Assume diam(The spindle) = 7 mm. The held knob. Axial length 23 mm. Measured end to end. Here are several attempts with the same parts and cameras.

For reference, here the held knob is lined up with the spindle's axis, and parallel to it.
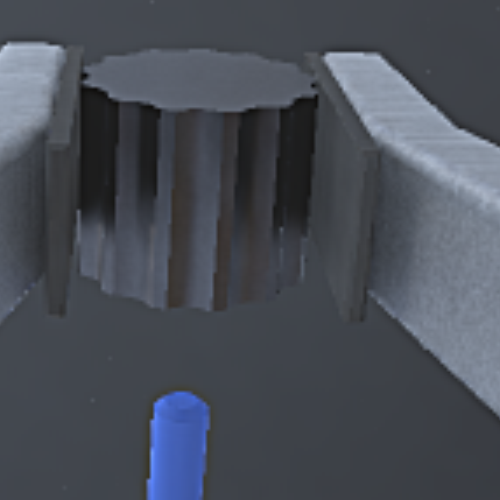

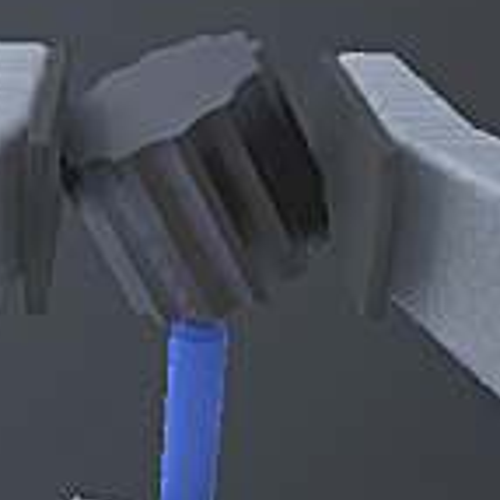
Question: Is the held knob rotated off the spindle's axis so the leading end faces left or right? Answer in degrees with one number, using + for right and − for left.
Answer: 27

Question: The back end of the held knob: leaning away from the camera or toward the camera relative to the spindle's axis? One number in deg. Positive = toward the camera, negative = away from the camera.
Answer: 9

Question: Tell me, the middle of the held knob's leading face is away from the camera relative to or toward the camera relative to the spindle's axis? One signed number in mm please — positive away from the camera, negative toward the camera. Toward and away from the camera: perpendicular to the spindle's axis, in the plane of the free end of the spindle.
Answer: 1.3
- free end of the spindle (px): (199, 320)
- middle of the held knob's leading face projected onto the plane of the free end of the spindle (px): (226, 317)

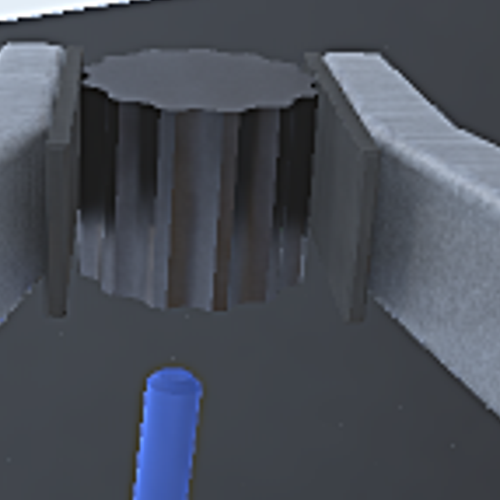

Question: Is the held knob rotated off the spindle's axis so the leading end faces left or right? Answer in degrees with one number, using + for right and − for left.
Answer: 3

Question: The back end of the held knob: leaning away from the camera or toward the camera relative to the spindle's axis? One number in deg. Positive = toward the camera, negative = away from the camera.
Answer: 7

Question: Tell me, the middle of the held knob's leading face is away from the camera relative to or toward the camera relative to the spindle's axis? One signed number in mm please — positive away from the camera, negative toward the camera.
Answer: -4.5
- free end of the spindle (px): (175, 374)
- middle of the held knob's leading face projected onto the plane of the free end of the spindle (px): (176, 388)
